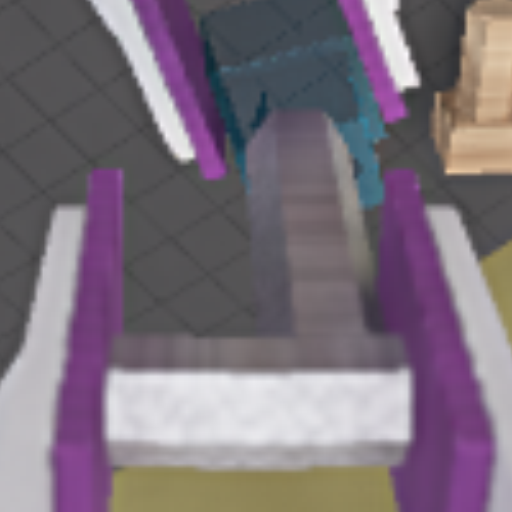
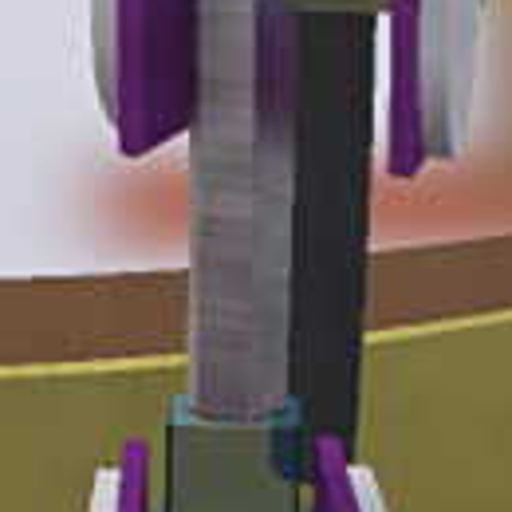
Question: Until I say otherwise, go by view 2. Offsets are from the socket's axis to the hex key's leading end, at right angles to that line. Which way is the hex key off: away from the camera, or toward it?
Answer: toward
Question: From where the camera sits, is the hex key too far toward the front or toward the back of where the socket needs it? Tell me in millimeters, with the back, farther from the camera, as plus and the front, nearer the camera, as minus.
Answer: -6.3 mm
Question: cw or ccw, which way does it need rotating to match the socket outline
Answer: ccw
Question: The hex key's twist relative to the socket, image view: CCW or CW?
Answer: CW
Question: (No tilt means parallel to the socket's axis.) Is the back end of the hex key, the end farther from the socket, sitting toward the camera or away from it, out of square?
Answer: Toward the camera
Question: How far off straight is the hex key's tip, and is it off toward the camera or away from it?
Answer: 11°, away from the camera
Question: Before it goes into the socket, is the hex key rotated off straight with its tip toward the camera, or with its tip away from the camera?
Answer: It's rotated with its tip away from the camera.
